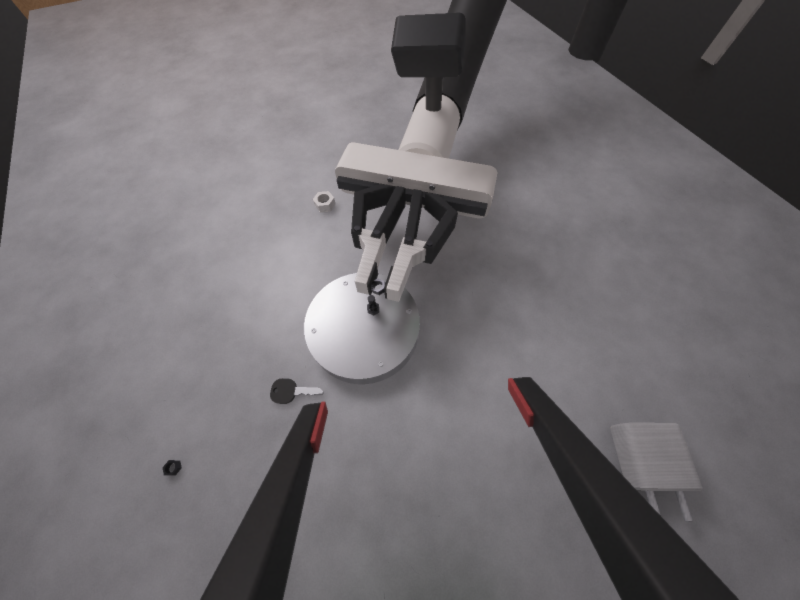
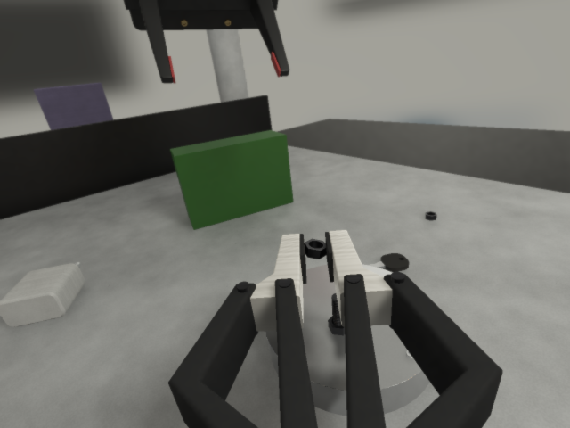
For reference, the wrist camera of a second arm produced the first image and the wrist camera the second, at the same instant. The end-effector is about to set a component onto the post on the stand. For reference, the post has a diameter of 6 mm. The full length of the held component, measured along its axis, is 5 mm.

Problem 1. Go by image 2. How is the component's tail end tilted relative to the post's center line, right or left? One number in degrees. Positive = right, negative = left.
10

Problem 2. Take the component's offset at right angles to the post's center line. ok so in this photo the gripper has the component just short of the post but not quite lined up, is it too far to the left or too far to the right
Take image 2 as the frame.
too far to the left

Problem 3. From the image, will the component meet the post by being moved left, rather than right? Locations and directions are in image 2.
No
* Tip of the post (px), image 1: (371,298)
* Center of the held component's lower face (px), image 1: (379,288)
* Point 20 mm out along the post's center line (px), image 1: (368,285)
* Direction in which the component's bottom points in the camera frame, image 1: [0.18, 0.49, 0.85]
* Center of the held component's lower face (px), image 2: (314,253)
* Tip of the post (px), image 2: (337,296)
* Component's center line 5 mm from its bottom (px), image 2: (315,244)
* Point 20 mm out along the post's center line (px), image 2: (335,263)
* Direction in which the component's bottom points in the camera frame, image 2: [-0.06, 0.90, 0.43]
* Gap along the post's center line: 24.3 mm
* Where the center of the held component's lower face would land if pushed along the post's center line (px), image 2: (318,293)
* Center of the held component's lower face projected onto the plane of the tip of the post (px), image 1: (381,304)
